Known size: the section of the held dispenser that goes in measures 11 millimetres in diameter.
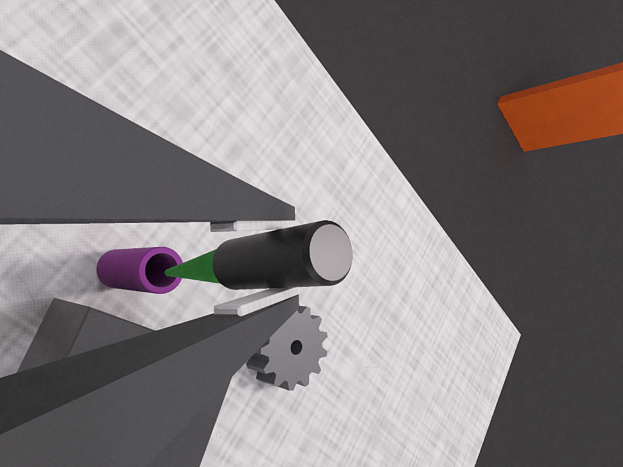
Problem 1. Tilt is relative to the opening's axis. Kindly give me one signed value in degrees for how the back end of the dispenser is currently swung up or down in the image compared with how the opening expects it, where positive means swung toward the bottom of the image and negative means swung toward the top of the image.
-4°
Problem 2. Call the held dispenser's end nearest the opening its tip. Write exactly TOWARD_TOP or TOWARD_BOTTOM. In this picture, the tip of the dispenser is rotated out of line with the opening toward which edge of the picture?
TOWARD_BOTTOM
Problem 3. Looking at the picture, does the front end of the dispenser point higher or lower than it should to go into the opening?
lower
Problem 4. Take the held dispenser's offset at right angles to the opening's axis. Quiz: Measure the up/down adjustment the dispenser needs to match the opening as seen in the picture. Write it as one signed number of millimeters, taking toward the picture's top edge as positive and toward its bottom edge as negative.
+0.7 mm
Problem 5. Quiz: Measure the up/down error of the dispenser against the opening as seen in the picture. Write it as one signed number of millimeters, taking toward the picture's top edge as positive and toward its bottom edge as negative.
-0.7 mm
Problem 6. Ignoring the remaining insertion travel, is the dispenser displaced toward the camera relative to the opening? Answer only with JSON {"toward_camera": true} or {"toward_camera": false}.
{"toward_camera": true}
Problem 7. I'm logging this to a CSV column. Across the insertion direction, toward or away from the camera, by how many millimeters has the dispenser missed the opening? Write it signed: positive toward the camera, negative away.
3.6
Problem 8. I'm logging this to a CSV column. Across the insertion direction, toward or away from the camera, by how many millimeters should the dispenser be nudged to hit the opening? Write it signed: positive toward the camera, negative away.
-3.6
